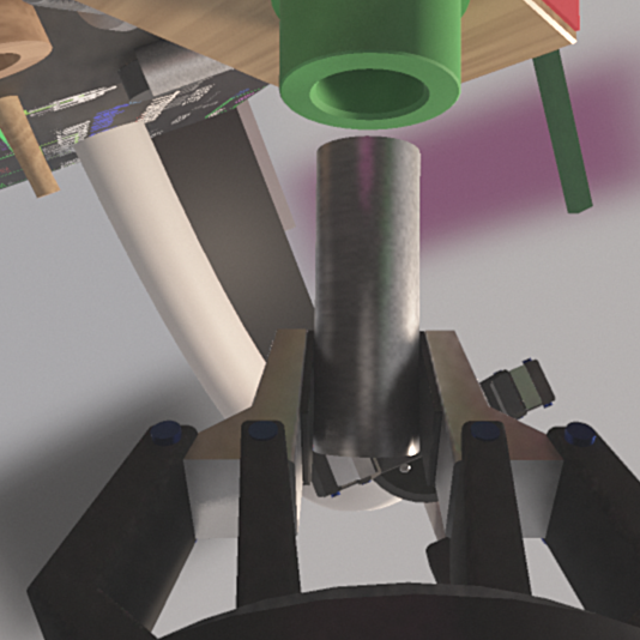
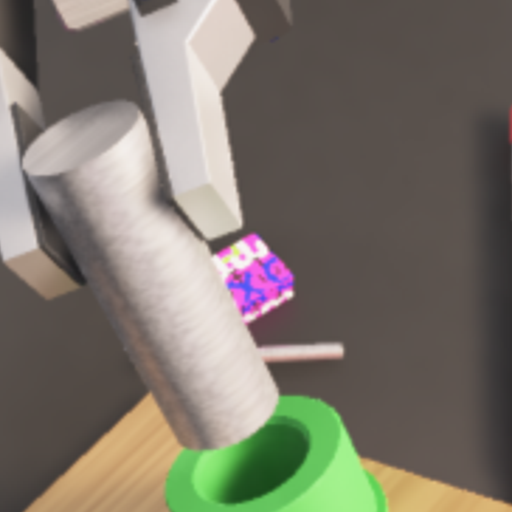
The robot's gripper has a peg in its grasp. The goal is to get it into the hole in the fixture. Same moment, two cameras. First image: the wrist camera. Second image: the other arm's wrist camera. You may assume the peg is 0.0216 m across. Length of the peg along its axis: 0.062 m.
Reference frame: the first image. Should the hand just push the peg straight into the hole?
Yes. It's lined up and straight, so push it straight in.
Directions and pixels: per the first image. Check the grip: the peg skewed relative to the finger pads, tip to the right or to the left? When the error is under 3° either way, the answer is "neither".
neither
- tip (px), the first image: x=368, y=154
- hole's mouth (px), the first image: x=369, y=96
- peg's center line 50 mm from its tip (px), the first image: x=366, y=393
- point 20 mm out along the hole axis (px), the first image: x=369, y=190
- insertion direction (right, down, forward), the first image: [0.01, -1.00, 0.04]
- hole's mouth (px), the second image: x=251, y=459
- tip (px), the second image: x=225, y=412
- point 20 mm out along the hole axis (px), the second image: x=211, y=382
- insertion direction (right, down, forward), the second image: [0.36, 0.71, 0.60]
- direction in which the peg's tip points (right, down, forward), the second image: [0.37, 0.71, 0.60]
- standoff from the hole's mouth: 12.4 mm
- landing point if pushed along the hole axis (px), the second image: x=250, y=459
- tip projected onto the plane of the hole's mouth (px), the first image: x=368, y=96
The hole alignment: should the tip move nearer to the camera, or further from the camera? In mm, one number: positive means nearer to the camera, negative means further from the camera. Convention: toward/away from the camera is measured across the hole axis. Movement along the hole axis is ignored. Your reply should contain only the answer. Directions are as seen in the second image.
0.2
